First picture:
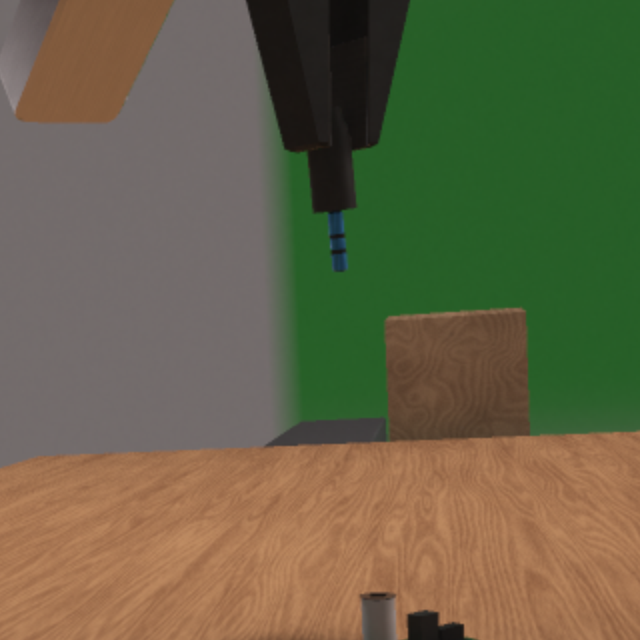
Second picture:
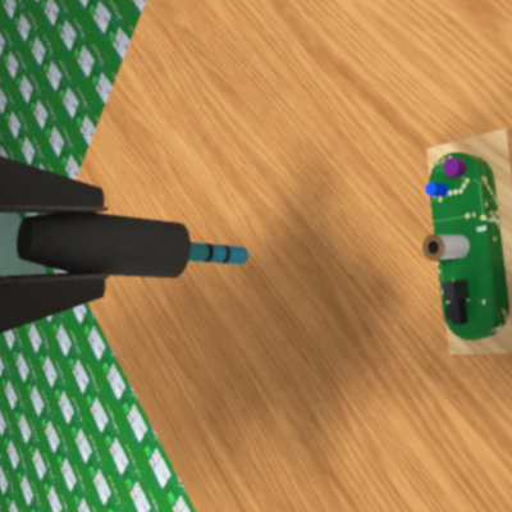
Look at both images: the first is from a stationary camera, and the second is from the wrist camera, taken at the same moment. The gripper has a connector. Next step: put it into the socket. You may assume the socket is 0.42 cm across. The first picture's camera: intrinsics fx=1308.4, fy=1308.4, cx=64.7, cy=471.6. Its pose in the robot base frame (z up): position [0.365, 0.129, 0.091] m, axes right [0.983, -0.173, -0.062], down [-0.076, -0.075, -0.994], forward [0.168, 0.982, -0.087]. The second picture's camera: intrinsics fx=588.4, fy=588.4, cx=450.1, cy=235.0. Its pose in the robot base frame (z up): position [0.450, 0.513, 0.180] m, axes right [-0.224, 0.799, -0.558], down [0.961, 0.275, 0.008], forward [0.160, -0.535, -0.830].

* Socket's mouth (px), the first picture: [377, 595]
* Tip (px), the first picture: [340, 271]
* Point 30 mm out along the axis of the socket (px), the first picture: [372, 466]
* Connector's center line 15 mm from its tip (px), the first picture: [334, 206]
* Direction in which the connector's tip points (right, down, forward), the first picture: [0.13, 0.97, 0.19]
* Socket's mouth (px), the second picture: [433, 247]
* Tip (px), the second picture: [244, 255]
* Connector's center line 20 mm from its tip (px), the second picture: [141, 247]
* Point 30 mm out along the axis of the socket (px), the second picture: [368, 250]
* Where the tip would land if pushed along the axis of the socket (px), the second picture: [455, 246]
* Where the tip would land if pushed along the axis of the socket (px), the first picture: [354, 591]
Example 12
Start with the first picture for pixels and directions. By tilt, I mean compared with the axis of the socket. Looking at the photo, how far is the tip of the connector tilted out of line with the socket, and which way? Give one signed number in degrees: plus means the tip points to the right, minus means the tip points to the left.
3°
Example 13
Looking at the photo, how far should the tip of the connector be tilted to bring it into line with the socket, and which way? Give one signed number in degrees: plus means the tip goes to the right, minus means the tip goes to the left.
-3°
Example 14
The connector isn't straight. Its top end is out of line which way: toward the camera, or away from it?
toward
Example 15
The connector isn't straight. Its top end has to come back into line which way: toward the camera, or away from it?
away
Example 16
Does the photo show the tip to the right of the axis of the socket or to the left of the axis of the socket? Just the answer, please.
Left
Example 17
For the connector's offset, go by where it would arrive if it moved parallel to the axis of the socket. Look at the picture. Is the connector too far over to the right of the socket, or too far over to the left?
left
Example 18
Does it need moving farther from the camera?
No.
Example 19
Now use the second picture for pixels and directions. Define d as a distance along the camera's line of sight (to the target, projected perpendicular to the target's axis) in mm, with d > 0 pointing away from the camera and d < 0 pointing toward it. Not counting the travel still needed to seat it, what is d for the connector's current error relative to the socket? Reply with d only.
-8.1
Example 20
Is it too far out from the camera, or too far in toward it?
Too far in toward the camera, 8.1 mm.
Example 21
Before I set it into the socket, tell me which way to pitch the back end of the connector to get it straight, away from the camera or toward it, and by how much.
Toward the camera by 3°
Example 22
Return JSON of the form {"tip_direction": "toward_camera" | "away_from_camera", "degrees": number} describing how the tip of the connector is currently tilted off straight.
{"tip_direction": "toward_camera", "degrees": 3}
